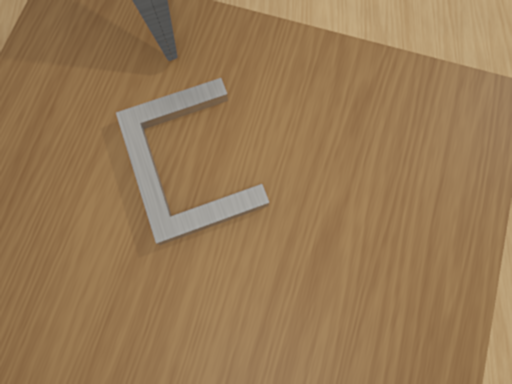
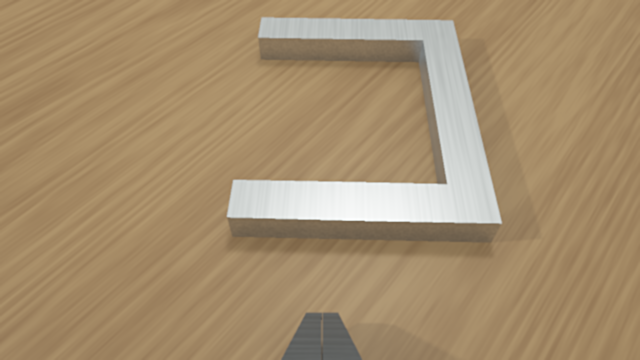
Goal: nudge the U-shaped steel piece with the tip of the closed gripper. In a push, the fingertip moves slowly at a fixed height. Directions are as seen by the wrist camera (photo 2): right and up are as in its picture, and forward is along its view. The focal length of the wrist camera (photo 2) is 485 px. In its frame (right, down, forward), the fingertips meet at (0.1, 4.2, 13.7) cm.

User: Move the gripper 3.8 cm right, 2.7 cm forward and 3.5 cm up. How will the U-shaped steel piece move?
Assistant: It slides, and turns counterclockwise by about 10° (seen from above).
